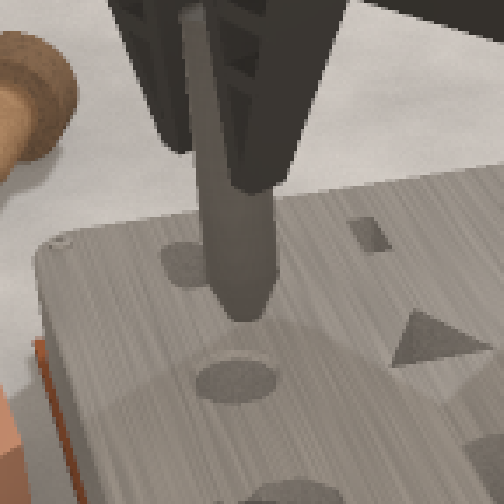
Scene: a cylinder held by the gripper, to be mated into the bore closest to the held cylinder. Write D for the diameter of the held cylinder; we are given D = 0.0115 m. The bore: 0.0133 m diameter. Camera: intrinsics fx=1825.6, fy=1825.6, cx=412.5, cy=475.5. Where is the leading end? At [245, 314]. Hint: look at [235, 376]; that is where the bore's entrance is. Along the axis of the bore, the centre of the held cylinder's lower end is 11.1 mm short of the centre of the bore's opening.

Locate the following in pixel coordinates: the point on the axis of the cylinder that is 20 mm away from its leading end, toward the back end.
[236, 197]

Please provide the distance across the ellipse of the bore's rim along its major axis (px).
82 px

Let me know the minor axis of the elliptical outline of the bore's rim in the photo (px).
46 px

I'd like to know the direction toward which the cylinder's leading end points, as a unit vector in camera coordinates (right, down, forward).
[0.03, 0.85, 0.53]

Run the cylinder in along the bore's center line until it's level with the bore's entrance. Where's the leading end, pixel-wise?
[249, 372]

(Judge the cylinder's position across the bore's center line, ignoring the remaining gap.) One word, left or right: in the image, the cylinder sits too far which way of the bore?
right

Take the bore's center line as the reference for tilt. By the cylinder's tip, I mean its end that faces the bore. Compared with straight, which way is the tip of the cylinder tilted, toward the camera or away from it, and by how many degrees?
Toward the camera, 6°

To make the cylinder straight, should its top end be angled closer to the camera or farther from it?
It should be angled closer to the camera.

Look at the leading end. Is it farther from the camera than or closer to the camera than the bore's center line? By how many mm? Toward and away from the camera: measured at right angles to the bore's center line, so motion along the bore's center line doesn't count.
Farther, 1 mm
